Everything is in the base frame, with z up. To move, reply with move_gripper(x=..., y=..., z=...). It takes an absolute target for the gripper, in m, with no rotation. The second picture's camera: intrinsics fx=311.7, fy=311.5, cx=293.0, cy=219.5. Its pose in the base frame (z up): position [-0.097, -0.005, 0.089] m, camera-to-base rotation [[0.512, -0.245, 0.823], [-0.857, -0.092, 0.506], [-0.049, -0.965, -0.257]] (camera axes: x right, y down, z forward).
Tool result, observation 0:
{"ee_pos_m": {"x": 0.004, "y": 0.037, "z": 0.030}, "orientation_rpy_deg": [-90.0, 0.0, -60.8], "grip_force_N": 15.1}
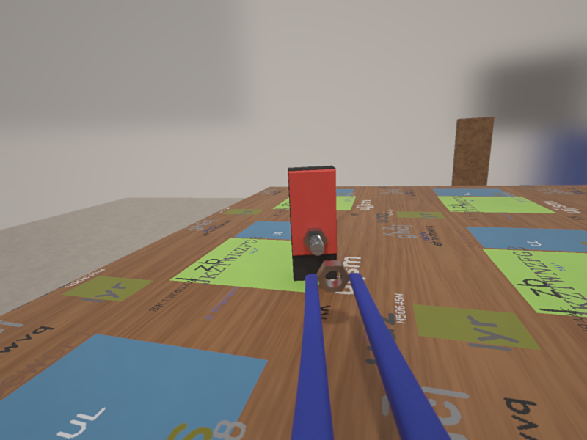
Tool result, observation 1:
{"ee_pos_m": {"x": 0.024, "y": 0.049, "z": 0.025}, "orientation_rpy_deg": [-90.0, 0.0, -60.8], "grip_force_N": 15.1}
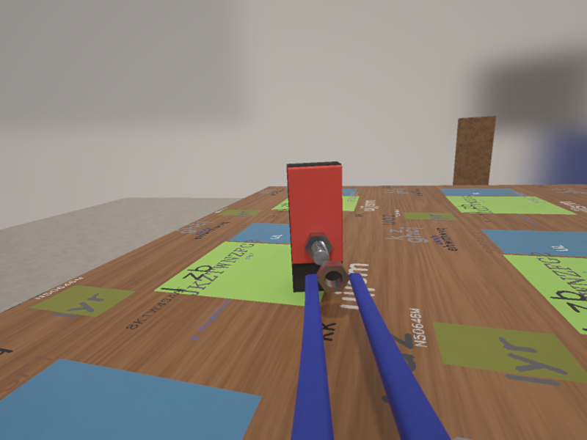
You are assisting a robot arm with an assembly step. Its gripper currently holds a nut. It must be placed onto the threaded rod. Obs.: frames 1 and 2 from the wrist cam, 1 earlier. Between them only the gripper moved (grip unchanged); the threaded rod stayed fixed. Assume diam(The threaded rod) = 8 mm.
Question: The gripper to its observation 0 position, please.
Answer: move_gripper(x=0.004, y=0.037, z=0.030)
